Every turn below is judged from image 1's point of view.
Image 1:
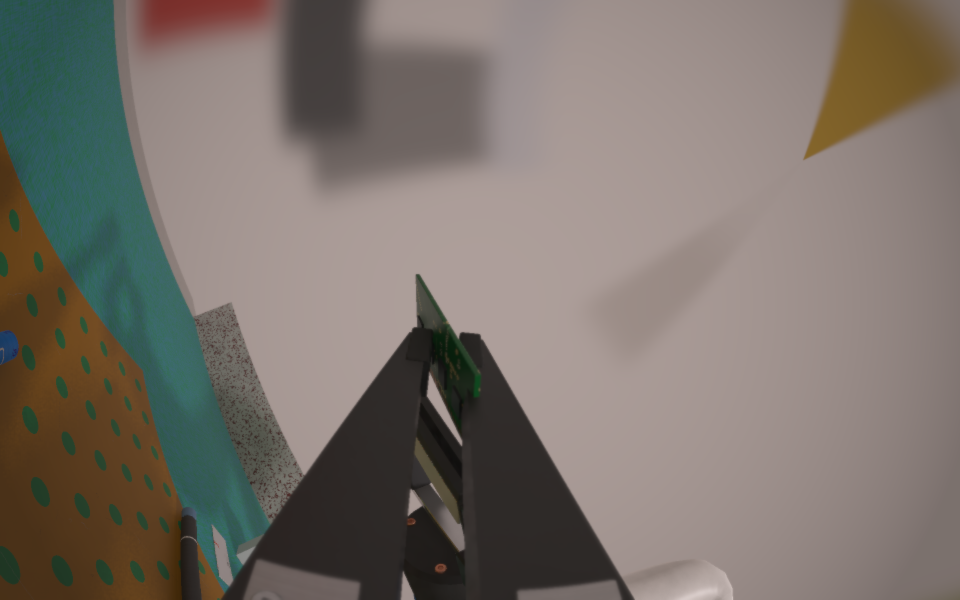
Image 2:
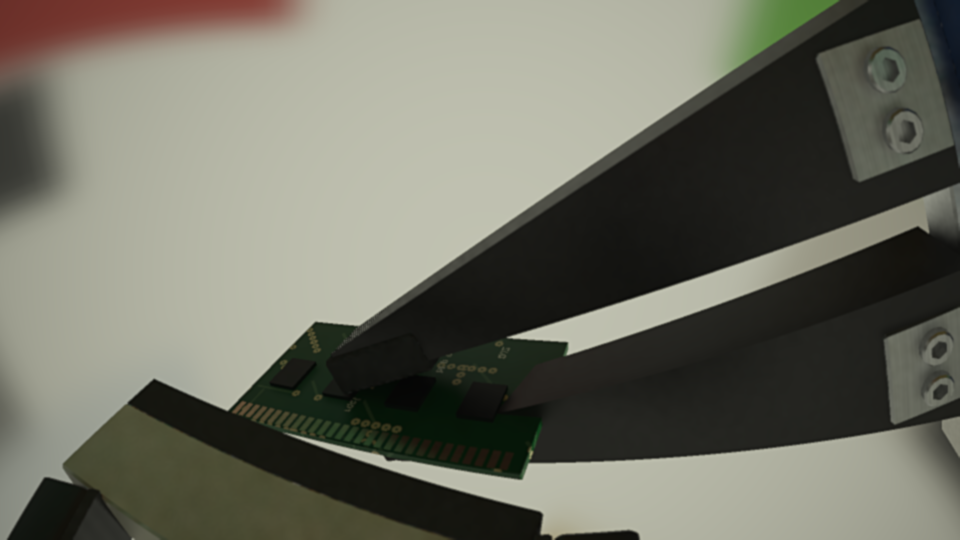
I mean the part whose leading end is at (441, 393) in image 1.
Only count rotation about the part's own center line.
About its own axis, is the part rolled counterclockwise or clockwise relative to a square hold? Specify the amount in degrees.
20 degrees counterclockwise
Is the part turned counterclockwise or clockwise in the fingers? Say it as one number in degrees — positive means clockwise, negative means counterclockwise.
-20
